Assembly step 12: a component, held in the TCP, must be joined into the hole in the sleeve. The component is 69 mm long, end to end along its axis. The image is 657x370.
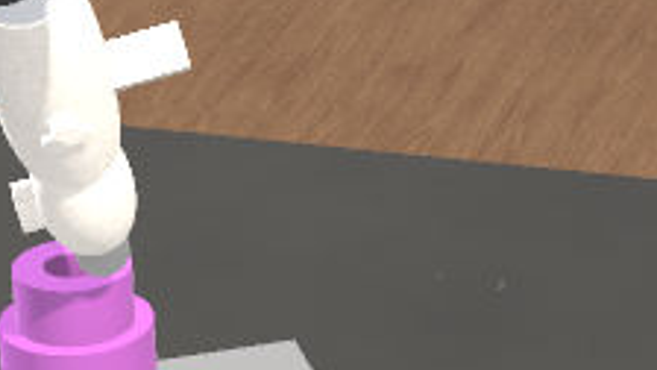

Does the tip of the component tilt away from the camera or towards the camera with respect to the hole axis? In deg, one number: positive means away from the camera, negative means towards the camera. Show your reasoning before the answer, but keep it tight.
If it were straight, the component would be seen about 65° from end-on
It's seen about 36° from end-on
Its back end leans 65 - 36 = 29° towards the camera, so its tip points away from the camera
Answer: 29
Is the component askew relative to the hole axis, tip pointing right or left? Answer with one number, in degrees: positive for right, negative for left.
8
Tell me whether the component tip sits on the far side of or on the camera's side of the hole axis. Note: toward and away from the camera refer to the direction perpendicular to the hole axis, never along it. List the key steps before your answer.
Tip at (103, 255), hole at (71, 265)
Gap along the axis ≈ 4.4 mm
Pushed straight in, it lands at (106, 292)
Its miss has a component of 29.2 px towards the camera
Scale that way ≈ 4.03 px/mm
Offset = 29.2 / 4.03 = 7.2 mm
Answer: Camera's side
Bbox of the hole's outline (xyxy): [43, 252, 99, 277]
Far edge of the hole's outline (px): (71, 252)
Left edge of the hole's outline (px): (43, 266)
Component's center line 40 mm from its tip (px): (34, 27)
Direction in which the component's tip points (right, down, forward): [0.11, 0.54, 0.84]
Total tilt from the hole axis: 30 degrees
